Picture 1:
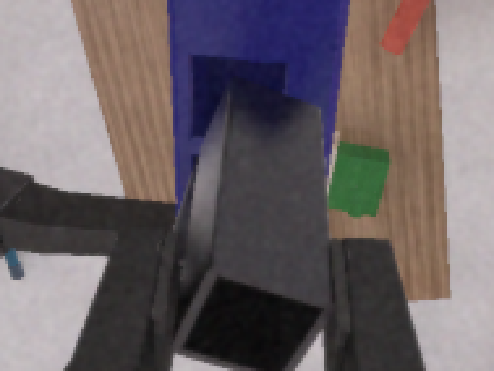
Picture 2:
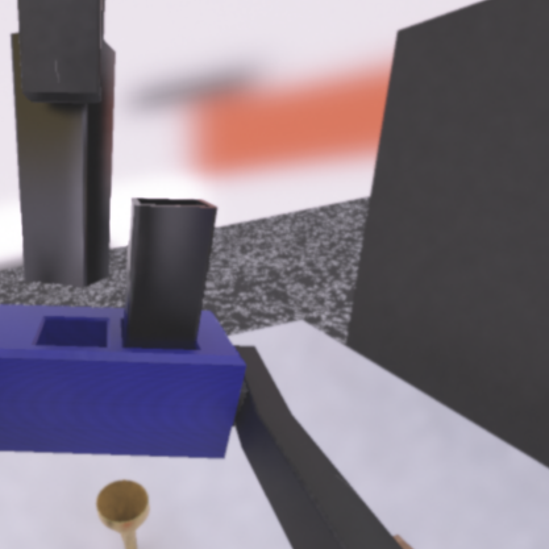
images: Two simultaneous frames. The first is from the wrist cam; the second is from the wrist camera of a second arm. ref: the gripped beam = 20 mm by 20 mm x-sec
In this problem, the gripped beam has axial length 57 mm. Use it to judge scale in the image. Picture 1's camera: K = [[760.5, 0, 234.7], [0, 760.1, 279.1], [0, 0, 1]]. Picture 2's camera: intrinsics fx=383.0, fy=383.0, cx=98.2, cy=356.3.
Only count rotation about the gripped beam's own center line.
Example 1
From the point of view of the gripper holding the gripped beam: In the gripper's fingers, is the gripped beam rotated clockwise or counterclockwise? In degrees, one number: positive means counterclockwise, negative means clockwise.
-20

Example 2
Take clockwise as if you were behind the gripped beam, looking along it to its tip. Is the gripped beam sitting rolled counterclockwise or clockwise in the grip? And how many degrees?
20° clockwise

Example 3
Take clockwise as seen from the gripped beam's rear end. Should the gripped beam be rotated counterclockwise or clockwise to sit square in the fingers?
Counterclockwise

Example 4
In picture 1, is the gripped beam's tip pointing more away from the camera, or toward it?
Away

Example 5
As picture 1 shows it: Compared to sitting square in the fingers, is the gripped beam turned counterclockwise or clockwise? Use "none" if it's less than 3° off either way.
Clockwise
